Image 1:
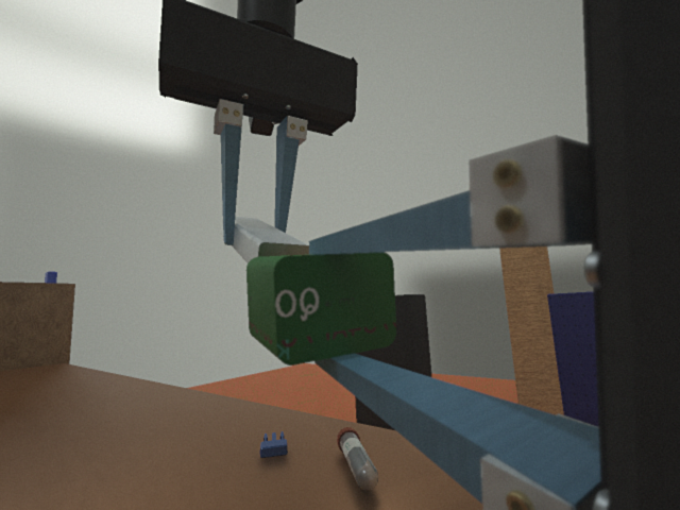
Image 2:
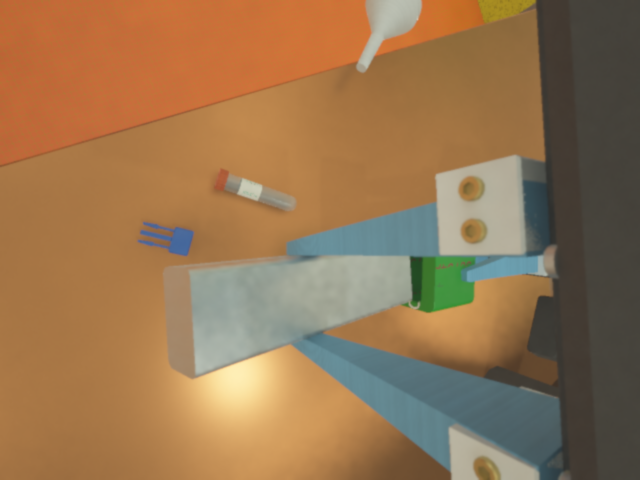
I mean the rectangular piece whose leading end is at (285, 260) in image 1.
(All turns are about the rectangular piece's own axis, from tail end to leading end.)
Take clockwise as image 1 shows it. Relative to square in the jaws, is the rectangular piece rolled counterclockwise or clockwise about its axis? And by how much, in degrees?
0°
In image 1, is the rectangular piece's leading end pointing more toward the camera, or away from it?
Toward
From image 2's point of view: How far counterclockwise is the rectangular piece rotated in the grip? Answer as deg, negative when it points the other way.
0
